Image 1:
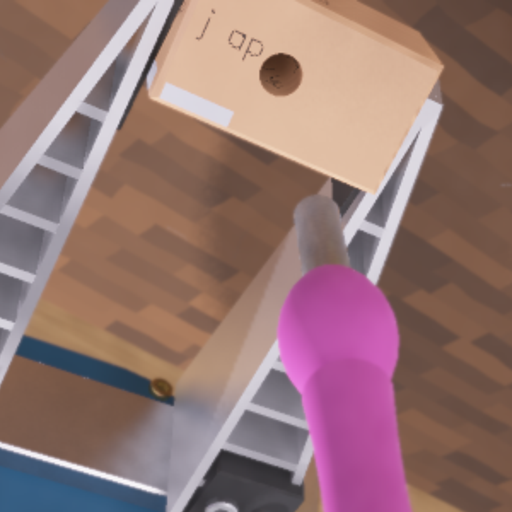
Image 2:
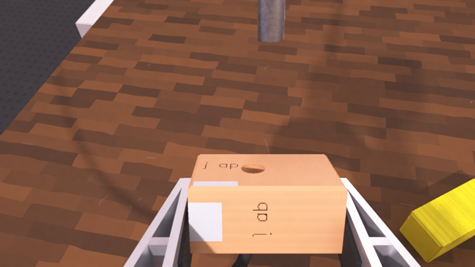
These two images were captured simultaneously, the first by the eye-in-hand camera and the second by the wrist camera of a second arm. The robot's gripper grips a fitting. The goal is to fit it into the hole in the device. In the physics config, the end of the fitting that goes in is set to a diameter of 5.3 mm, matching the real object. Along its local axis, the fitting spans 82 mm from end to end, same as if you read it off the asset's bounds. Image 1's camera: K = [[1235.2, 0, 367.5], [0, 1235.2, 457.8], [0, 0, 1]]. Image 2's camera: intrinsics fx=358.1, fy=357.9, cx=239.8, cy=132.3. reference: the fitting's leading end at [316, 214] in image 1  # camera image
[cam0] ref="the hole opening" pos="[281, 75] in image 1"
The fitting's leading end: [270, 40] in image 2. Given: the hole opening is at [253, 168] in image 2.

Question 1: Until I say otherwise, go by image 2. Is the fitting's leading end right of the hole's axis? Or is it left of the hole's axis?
right
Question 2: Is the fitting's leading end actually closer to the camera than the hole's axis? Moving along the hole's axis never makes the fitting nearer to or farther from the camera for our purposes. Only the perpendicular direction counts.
yes
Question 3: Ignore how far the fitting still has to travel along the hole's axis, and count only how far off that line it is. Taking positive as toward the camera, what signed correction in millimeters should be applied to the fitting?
-5 mm
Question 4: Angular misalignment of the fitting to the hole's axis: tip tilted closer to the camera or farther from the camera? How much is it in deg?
farther, 7°
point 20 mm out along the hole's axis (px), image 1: [302, 130]
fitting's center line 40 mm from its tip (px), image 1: [355, 443]
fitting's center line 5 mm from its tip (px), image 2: [271, 13]
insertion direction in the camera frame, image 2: [0.00, 0.95, 0.30]
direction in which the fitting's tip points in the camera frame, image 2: [0.01, 0.91, 0.42]
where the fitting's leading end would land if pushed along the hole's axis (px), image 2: [267, 178]
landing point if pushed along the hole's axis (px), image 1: [282, 121]
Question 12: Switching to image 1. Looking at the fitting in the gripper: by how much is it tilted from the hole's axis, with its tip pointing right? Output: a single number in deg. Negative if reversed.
5
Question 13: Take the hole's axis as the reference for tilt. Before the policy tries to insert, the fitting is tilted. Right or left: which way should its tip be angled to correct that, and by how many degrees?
Left, 5 degrees
